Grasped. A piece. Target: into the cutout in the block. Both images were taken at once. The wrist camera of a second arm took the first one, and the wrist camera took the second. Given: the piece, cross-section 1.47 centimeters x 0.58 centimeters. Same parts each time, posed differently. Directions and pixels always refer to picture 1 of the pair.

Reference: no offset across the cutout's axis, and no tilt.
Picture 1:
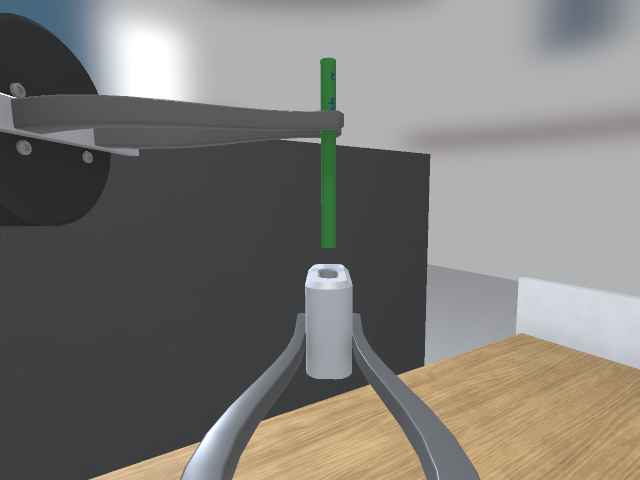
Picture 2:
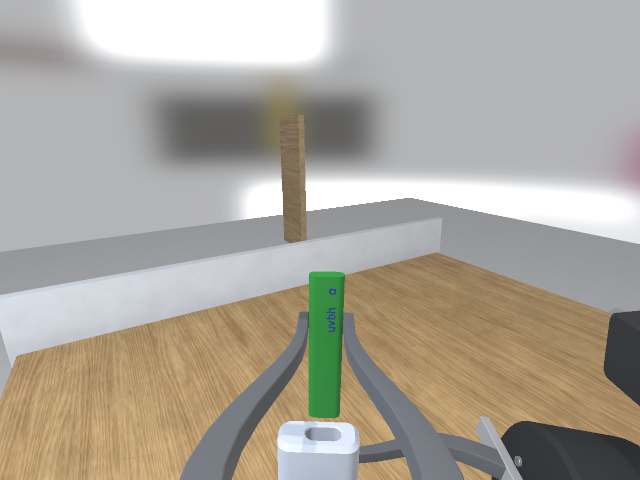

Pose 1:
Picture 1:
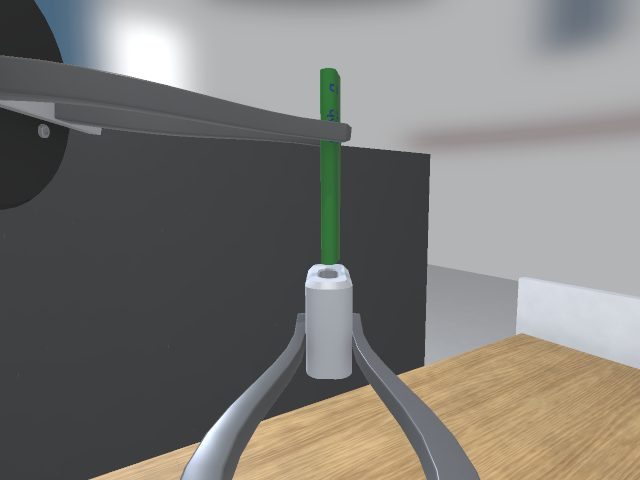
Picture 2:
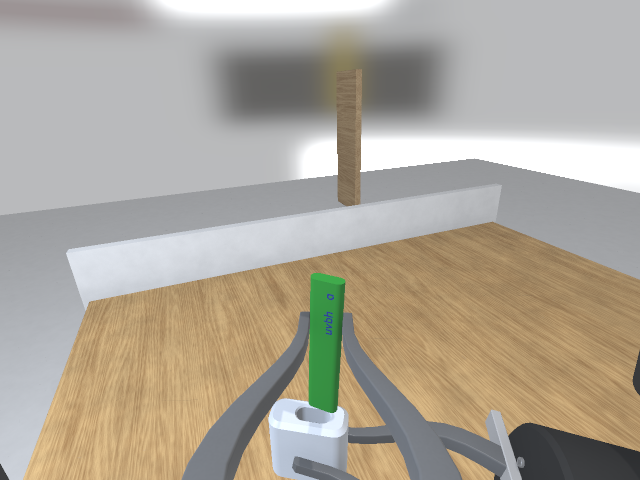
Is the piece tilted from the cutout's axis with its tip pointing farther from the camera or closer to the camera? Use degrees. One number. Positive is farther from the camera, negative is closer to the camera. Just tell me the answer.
2

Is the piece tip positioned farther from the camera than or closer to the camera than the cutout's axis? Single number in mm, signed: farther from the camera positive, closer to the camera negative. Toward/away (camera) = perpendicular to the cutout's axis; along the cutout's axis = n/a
-4.6
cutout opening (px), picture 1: (328, 273)

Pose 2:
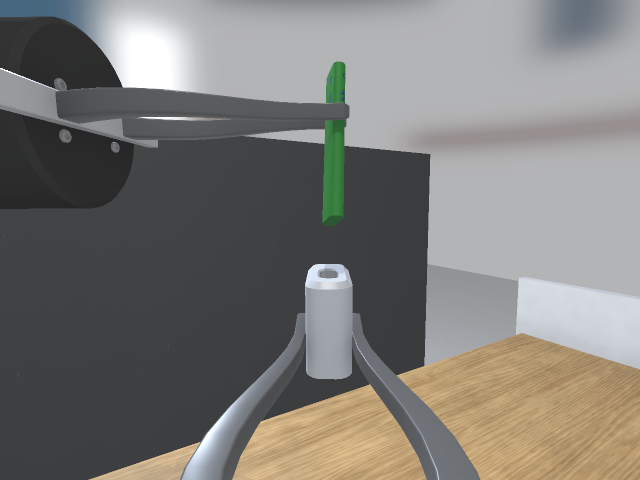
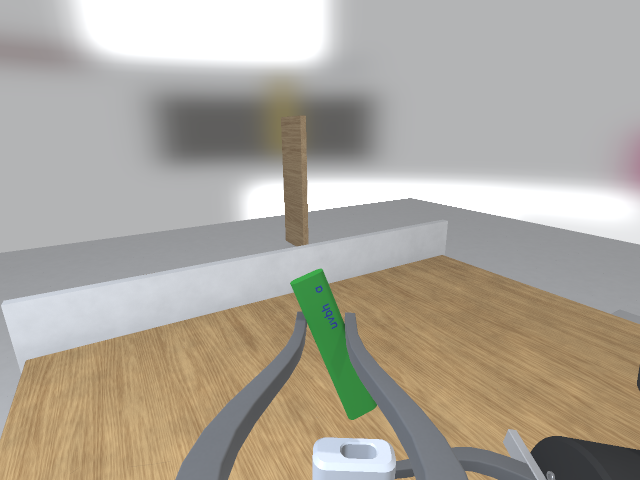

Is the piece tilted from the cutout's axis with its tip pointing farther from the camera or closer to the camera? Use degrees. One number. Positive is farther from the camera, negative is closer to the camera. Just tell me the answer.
-22

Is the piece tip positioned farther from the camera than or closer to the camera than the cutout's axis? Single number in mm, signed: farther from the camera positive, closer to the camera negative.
-0.6
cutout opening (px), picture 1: (328, 273)

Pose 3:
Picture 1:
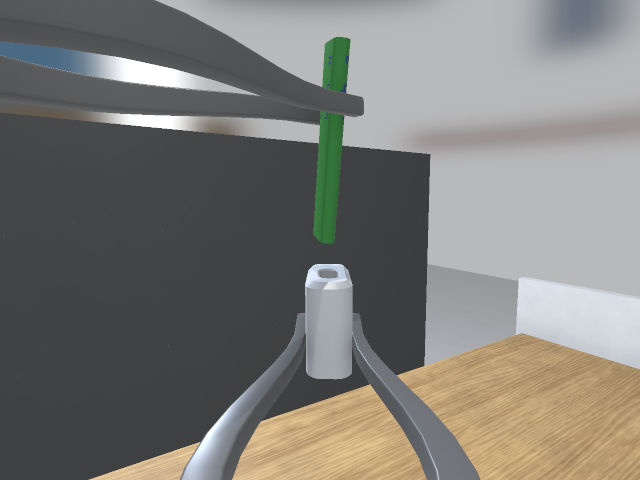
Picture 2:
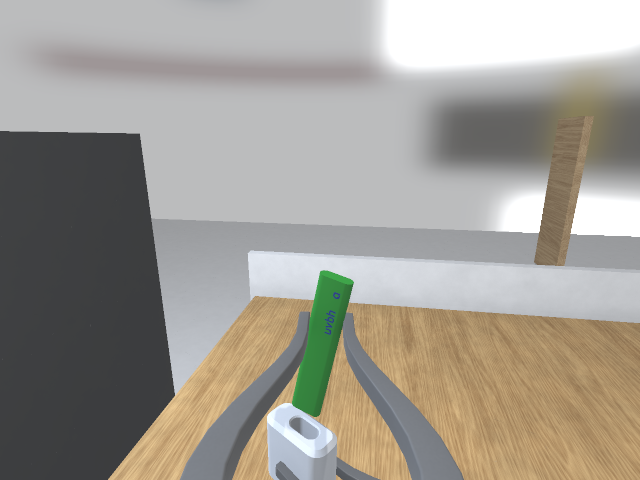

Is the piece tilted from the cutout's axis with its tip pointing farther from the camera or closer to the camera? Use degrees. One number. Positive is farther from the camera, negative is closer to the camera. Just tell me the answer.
10

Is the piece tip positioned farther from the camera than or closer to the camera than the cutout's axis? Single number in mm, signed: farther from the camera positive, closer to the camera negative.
-3.0
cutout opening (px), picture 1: (328, 273)

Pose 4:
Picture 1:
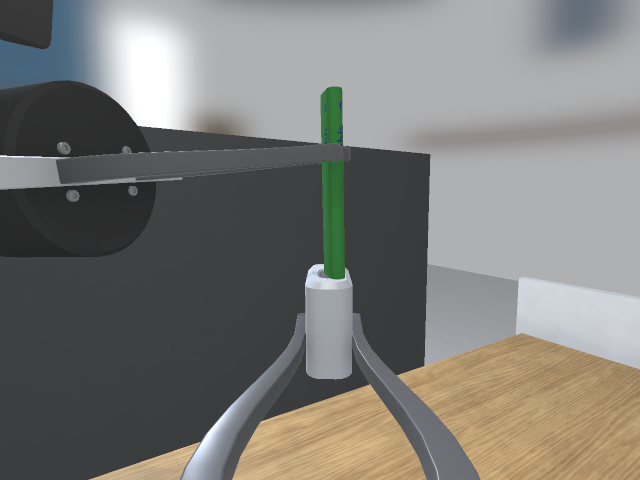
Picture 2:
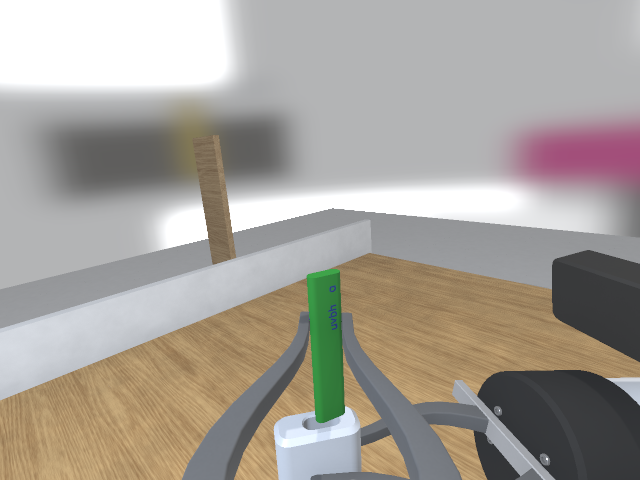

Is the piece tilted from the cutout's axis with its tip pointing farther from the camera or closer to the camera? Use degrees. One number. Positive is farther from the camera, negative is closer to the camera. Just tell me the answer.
0

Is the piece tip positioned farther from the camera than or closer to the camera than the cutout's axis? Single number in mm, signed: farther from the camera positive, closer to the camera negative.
-4.6
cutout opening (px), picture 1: (328, 273)

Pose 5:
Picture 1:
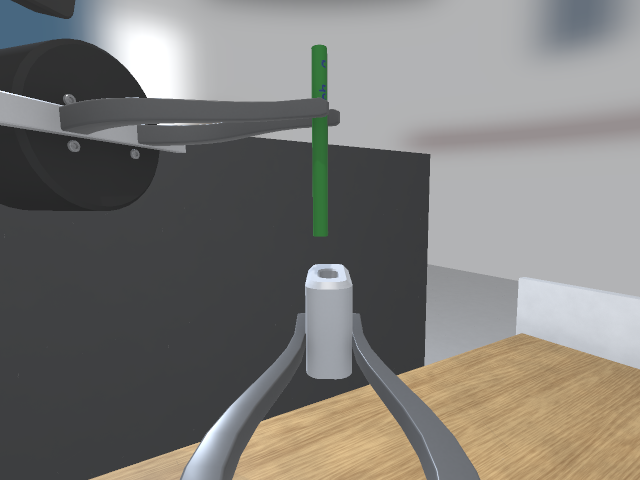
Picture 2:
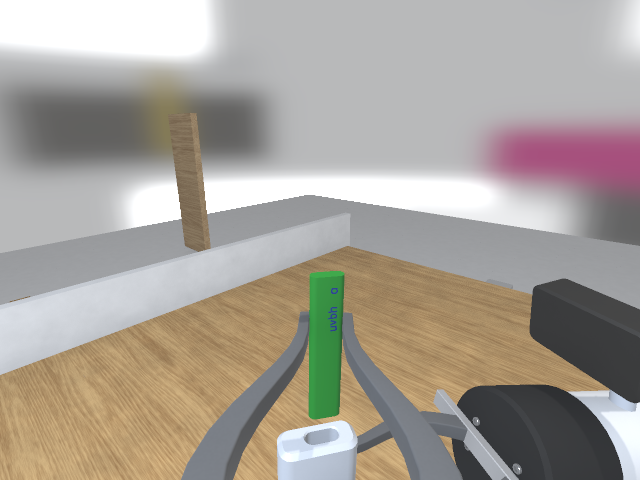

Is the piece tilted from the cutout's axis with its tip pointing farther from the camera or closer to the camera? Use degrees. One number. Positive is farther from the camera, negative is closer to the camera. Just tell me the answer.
0

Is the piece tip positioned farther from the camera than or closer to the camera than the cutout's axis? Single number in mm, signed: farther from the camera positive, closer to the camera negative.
0.1
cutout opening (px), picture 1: (328, 273)
